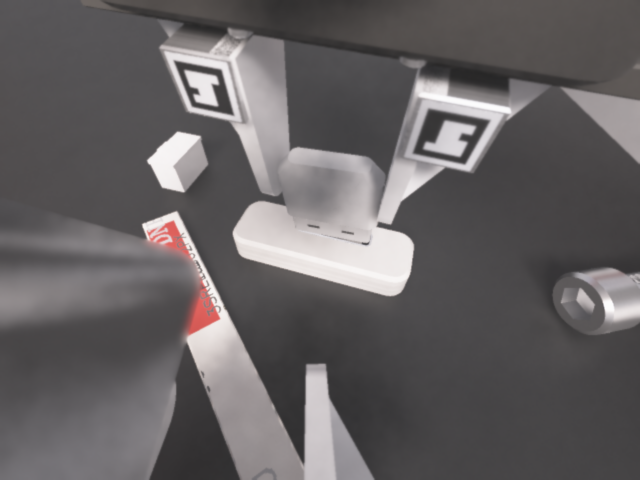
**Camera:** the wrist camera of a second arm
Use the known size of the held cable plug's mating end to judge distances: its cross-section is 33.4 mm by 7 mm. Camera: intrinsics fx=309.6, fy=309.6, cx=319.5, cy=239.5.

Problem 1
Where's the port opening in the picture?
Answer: x=334, y=231
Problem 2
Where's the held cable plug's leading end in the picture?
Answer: x=332, y=229
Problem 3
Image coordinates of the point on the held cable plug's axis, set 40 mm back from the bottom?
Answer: x=329, y=164
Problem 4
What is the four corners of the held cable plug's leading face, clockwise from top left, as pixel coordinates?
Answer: x=298, y=217, x=371, y=230, x=369, y=243, x=294, y=229
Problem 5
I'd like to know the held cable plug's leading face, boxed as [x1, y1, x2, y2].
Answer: [294, 217, 371, 243]
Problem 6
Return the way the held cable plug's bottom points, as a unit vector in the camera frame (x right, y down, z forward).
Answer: [0.06, 0.52, 0.85]
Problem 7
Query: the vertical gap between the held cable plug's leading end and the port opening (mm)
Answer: 5.7 mm
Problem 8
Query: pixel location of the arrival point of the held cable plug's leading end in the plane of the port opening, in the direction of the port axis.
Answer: x=332, y=238
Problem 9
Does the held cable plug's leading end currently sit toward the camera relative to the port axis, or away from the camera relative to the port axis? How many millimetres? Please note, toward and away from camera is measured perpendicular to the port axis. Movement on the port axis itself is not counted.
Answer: toward, 4.0 mm
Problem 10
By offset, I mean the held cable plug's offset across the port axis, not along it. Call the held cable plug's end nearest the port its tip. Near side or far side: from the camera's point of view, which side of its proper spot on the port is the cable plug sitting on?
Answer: Near side
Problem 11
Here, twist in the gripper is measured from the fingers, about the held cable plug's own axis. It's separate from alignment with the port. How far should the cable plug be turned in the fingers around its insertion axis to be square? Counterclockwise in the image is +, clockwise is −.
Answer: -2°
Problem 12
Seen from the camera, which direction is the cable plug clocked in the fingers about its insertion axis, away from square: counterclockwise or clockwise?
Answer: counterclockwise
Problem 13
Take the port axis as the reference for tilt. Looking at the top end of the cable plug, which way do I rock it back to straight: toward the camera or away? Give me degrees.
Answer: Away from the camera, 8°
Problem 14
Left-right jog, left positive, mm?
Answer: -0.7 mm
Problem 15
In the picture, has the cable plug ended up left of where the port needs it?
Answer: Yes
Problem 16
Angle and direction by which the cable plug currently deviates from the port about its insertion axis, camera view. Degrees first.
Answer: 2° counterclockwise
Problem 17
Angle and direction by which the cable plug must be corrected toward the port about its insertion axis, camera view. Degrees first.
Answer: 2° clockwise
